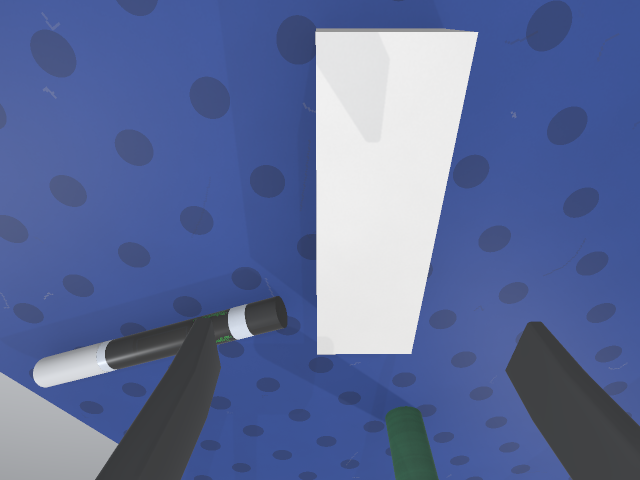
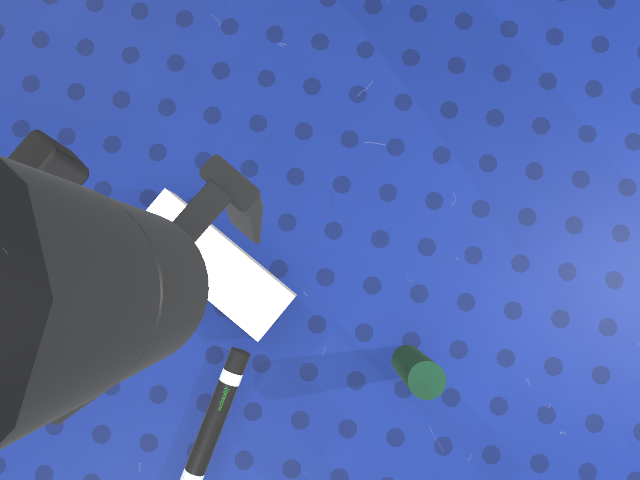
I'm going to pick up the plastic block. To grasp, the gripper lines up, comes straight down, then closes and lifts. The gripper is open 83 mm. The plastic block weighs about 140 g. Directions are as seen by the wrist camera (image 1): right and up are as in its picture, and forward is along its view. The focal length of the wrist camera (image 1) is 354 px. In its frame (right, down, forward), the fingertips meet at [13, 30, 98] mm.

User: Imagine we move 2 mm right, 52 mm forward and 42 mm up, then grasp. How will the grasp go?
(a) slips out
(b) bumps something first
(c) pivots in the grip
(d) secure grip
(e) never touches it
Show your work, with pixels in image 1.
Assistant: Open fingertips: [256, 209] and [451, 212]
Their height above the table: 3 mm
Way in: clear.
The fingers overlap it by 27 mm from their tips.
Width at the pads: 41 mm
Once gripped, the pads press on it head-on.
Weight: about 140 g
Center of mass: [370, 216], 4 mm horizontally from the middle of where it's gripped
The pads can hold that.
Answer: d
